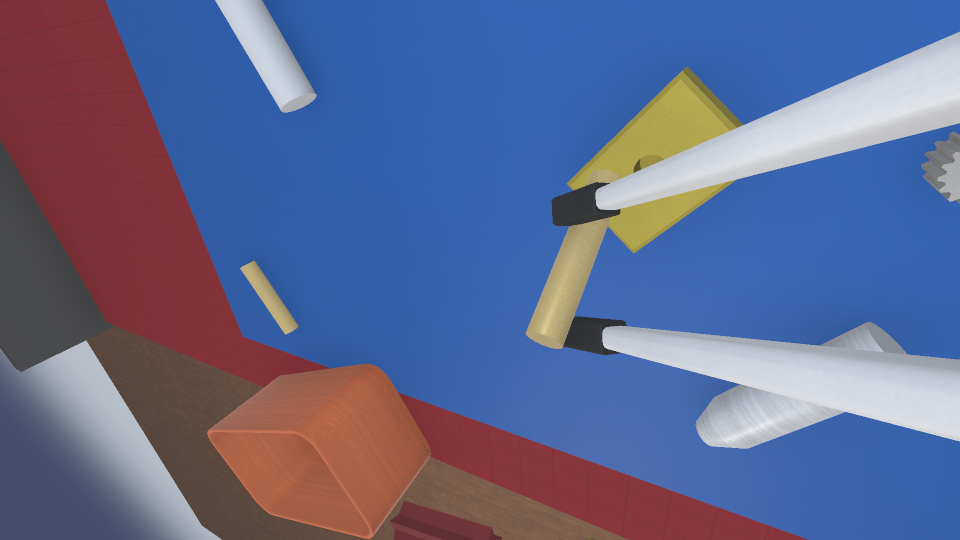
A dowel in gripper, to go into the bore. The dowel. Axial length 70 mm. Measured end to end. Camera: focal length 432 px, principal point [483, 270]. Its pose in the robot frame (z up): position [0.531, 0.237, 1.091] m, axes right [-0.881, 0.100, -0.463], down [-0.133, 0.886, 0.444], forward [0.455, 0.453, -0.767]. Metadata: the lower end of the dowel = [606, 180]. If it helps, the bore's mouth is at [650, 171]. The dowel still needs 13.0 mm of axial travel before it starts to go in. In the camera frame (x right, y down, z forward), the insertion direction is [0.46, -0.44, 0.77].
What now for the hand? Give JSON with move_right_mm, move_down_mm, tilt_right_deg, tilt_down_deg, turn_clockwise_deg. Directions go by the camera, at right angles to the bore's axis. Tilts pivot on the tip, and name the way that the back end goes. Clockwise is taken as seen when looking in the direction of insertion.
{"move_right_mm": 14.5, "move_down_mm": -2.1, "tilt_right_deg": 1, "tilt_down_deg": -34, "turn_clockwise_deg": 0}
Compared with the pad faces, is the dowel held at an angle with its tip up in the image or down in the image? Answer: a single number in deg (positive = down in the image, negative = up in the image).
-57.6
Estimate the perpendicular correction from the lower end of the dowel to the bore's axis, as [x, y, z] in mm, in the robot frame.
[-14.7, -0.5, 0.0]
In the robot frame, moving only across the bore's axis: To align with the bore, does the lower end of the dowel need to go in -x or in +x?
-x
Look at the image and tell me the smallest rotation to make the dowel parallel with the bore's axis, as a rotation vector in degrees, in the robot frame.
[34, -5, 0]
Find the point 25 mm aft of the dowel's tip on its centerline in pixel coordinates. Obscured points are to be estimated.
[585, 232]
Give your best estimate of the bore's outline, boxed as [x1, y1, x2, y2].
[633, 154, 669, 188]
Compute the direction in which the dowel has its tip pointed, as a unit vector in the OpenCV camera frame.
[0.40, -0.85, 0.34]
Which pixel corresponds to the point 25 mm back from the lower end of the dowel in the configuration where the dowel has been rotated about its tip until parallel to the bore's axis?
[588, 200]
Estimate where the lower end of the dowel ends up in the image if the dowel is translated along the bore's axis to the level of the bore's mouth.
[613, 171]
